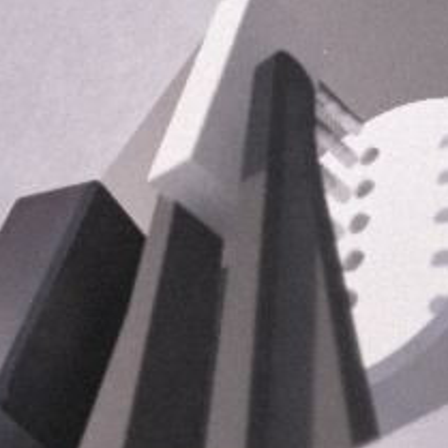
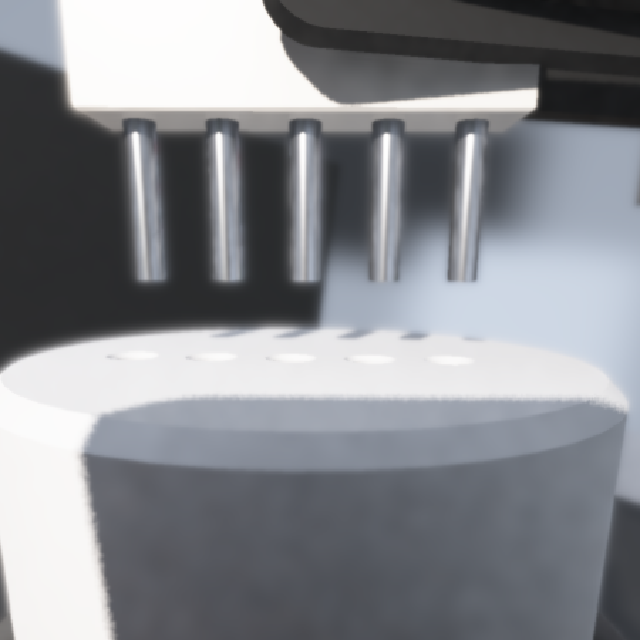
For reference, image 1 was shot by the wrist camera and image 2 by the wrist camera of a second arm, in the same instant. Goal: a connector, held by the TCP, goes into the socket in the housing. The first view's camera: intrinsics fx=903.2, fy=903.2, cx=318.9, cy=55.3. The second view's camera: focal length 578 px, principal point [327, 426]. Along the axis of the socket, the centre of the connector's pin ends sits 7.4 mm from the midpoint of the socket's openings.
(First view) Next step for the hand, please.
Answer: Shift the connector 2 mm toward the bottom of the picture and 3 mm further from the camera. Then slide it straight in.
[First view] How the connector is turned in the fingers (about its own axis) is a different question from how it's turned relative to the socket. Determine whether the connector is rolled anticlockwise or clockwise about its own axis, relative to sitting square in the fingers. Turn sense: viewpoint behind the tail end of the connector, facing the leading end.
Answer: Clockwise
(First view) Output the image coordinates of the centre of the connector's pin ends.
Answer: [345, 196]
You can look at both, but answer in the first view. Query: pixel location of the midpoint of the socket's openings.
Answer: [359, 222]
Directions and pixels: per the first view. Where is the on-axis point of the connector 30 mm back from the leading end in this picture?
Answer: [220, 82]
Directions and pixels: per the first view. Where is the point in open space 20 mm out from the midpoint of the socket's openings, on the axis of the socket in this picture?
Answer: [282, 153]
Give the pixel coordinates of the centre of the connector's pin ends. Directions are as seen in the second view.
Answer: [306, 281]
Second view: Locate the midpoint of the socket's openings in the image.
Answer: [290, 358]
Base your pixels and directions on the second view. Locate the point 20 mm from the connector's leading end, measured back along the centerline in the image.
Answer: [305, 60]
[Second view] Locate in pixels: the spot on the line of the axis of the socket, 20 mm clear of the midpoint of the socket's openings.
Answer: [289, 140]
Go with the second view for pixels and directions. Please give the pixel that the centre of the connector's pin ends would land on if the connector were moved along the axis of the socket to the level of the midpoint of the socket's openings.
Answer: [305, 353]
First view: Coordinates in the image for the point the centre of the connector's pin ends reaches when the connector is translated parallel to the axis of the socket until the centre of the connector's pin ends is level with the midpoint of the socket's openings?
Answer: [373, 222]
